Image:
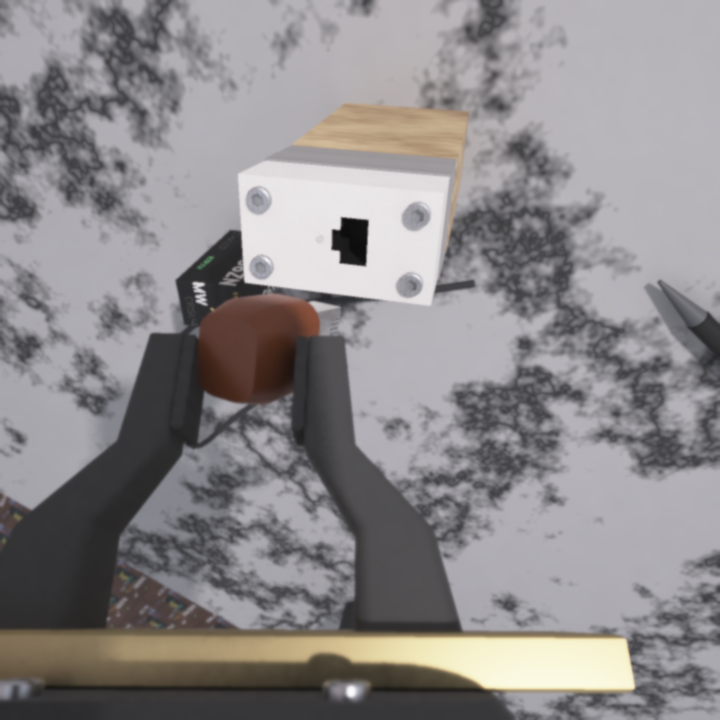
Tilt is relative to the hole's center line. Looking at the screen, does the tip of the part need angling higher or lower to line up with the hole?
Higher
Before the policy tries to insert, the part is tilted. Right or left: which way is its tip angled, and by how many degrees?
Right, 14 degrees
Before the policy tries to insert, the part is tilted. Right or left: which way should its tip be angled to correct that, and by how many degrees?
Left, 14 degrees
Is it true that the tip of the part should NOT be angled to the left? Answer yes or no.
no
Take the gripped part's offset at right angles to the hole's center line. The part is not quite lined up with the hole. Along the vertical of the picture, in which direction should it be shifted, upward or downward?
Upward
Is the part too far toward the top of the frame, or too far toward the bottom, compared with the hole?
Too far toward the bottom
